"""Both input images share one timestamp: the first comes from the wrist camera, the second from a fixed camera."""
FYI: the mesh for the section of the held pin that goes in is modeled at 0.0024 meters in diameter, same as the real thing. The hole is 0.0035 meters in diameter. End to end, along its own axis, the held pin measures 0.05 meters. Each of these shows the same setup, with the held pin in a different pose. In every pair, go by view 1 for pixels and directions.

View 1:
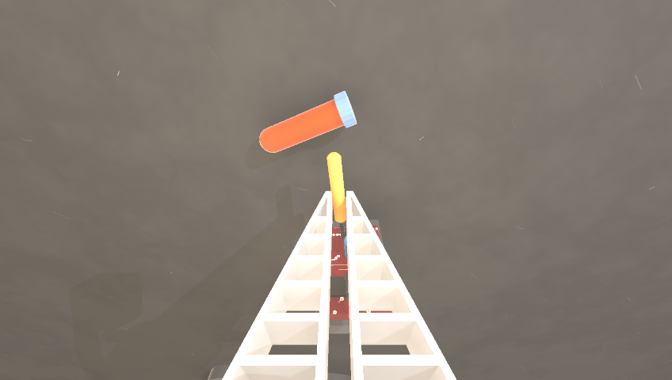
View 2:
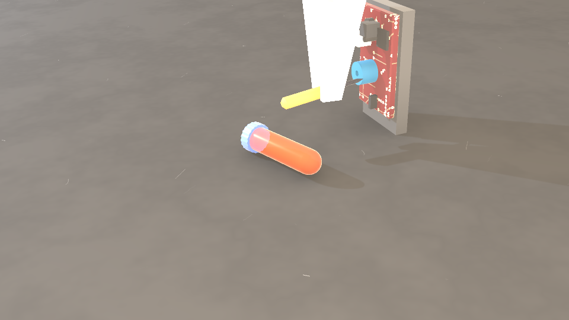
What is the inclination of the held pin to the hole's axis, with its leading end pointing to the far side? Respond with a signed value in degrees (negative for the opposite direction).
-5

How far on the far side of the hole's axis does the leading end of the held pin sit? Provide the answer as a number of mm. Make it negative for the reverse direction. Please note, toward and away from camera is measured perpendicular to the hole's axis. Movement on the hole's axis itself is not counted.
0.7
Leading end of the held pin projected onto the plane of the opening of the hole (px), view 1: (343, 239)

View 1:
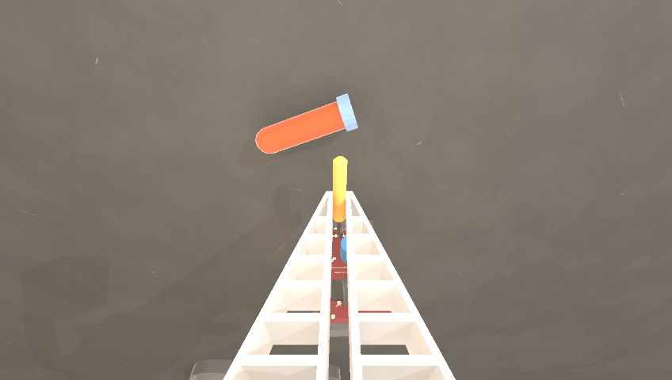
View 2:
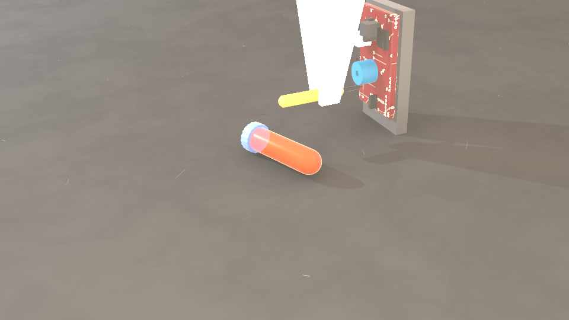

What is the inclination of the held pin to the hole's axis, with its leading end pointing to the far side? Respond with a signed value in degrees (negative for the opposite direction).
0

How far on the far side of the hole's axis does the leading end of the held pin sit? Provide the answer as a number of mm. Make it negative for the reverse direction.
4.2
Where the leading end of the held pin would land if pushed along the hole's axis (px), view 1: (338, 236)

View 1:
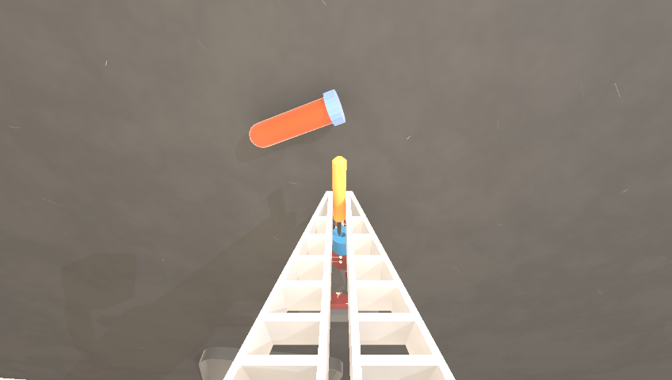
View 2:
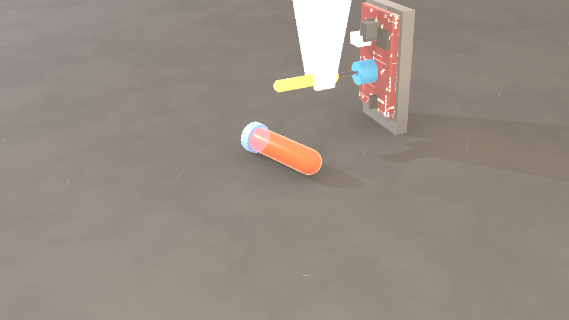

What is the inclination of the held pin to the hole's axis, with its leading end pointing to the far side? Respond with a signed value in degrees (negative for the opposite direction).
0

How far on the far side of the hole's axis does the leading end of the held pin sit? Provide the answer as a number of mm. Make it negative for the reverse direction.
-1.5
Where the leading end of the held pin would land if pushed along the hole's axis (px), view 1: (339, 236)

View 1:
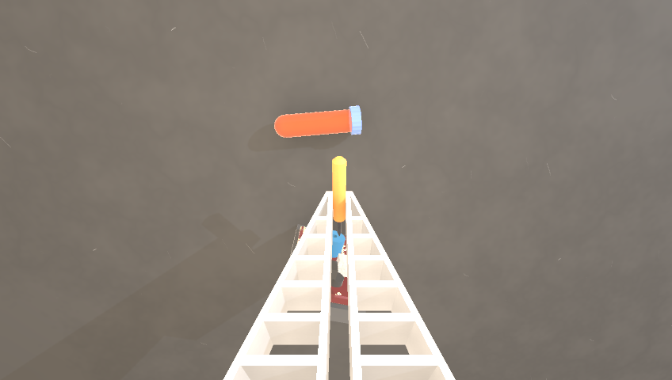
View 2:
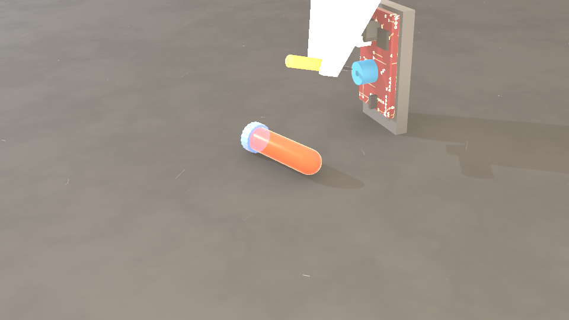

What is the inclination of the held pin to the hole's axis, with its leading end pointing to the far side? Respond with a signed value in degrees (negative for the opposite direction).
23

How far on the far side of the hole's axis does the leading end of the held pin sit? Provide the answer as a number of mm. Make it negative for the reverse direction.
-1.5
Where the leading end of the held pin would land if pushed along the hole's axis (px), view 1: (338, 238)
